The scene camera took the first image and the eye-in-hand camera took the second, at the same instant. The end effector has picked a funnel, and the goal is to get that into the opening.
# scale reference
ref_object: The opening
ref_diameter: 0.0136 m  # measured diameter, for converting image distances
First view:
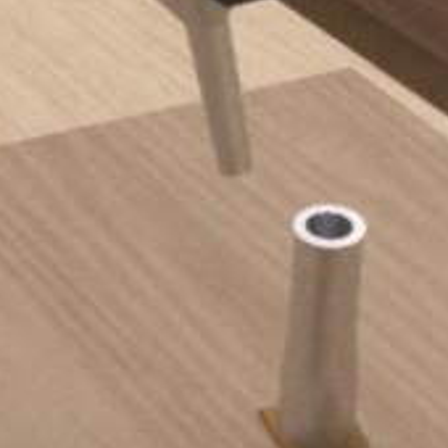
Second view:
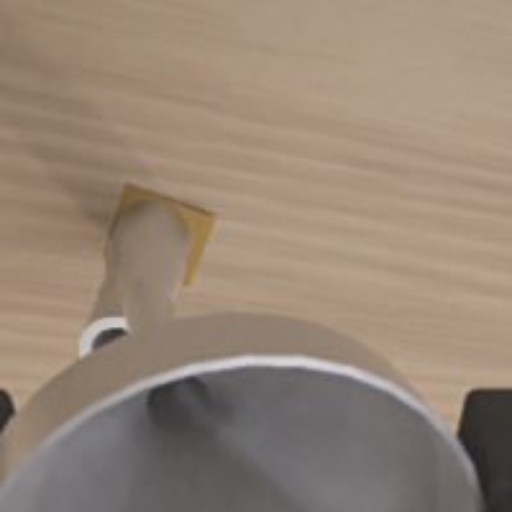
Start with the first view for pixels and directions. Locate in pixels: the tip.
(236, 168)

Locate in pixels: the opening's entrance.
(329, 225)

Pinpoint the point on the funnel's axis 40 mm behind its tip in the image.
(207, 25)

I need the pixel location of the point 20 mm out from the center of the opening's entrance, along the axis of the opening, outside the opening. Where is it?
(333, 163)

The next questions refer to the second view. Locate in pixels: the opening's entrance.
(119, 354)

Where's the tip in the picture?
(146, 301)

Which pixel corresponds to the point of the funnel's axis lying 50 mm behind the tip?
(188, 433)

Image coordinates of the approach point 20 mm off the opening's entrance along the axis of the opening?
(106, 401)

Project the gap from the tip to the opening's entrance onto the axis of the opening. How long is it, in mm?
22.2 mm

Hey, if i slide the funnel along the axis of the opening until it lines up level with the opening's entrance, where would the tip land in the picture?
(159, 254)

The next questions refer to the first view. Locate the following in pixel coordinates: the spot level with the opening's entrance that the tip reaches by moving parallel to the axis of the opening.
(233, 238)

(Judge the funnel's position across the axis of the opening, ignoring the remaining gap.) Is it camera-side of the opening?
Yes.

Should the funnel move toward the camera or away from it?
away

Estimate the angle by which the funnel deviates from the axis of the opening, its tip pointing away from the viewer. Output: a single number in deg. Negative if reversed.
-7

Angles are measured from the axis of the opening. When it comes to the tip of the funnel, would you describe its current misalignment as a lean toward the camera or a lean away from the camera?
Toward

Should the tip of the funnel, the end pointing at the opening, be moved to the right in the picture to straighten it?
No
